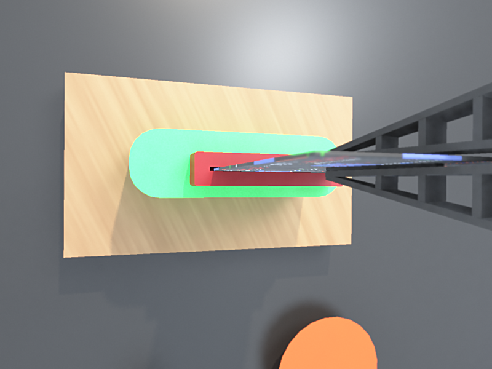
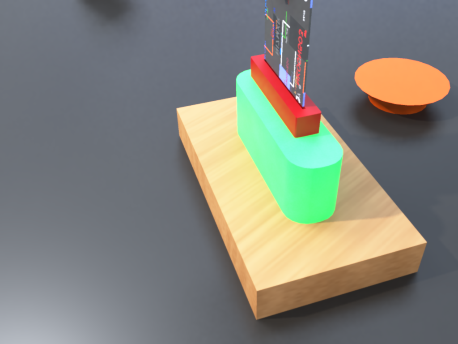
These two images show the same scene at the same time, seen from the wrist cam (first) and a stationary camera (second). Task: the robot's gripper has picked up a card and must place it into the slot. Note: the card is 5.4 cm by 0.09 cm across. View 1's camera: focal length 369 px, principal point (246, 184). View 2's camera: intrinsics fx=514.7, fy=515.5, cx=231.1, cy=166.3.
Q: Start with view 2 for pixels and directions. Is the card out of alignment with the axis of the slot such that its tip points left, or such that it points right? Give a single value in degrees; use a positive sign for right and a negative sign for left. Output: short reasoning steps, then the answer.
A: Tip at (282, 80)
30 mm back along its center line: (285, 28)
If it were straight, that would be at (285, 28)
The difference has a component of 0.0 px left
At about 2.0 px/mm, that's 0.0 / 2.0 = 0.0 mm
Its rear end leans asin(0.0 / 30) = 0° that way
So: 0
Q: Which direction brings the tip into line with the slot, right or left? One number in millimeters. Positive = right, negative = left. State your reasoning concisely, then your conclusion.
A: Tip at (282, 80), slot at (283, 82)
Gap along the axis ≈ 0.1 mm
Pushed straight in, it lands at (282, 81)
Its miss has a component of 0.5 px left
Scale that way ≈ 1.87 px/mm
Offset = 0.5 / 1.87 = 0.3 mm
So: 0.3
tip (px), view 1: (276, 170)
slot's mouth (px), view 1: (273, 169)
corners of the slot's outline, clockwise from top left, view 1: (211, 166), (330, 169), (330, 172), (211, 170)
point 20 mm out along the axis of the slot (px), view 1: (293, 168)
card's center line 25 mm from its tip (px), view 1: (302, 168)
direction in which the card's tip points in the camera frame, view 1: [-0.29, 0.00, 0.96]
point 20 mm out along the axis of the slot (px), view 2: (284, 48)
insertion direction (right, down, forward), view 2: [0.02, 0.77, 0.64]
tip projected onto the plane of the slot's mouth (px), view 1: (276, 170)
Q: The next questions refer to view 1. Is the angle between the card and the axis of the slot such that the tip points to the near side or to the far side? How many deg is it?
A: 0°
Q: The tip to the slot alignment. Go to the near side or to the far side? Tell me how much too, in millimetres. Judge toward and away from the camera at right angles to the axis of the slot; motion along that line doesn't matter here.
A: 1.3 mm to the near side
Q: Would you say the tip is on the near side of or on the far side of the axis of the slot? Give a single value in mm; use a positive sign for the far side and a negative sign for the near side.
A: 1.3
